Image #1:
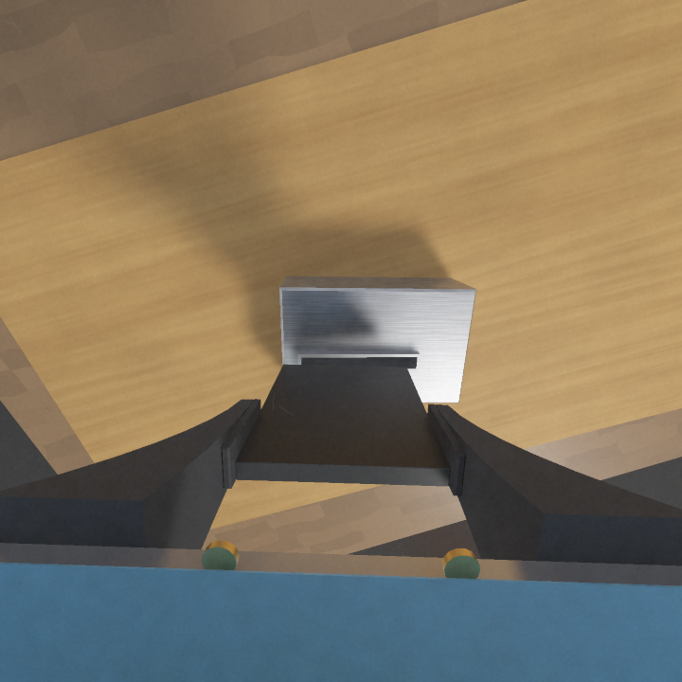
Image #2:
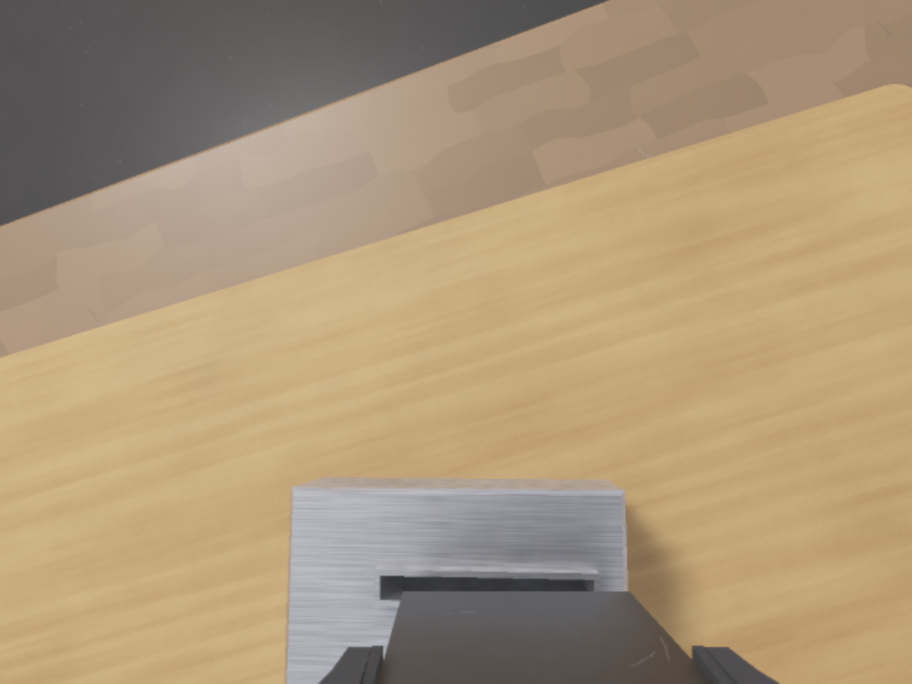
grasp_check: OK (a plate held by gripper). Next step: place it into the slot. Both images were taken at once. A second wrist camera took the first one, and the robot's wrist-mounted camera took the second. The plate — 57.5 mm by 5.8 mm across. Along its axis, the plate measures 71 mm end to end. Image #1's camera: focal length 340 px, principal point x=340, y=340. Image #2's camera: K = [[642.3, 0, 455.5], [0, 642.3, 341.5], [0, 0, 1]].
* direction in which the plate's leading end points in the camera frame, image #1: [0.02, -0.30, 0.95]
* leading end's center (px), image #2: x=516, y=603
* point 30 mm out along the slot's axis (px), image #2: x=481, y=624
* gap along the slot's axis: 11 mm
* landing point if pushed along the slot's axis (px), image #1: x=343, y=362
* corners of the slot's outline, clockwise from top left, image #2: x=379, y=575, x=594, y=579, x=594, y=604, x=379, y=600
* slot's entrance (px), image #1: x=359, y=363
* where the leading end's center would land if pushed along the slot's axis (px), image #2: x=515, y=592
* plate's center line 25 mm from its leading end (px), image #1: x=344, y=395
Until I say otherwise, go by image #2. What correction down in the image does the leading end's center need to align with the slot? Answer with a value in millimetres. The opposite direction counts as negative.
0
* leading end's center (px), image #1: x=344, y=371
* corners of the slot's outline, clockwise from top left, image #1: x=300, y=357, x=417, y=357, x=416, y=368, x=301, y=369
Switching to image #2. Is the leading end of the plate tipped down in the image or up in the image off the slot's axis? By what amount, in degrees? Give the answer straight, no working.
2° up
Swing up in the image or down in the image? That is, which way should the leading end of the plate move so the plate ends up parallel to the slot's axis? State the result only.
down
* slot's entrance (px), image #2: x=485, y=590
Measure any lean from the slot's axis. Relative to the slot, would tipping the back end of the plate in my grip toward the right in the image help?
No
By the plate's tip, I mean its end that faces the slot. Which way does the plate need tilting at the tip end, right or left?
Right
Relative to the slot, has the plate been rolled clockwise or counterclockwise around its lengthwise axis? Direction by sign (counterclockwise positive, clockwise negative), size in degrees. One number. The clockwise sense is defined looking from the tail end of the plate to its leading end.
0
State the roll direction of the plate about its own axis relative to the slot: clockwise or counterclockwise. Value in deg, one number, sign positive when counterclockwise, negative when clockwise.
0
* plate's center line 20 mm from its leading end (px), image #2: x=524, y=631
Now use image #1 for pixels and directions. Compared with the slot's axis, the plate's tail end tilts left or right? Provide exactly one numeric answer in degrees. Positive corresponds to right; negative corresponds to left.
-4
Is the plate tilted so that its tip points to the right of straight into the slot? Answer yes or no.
yes
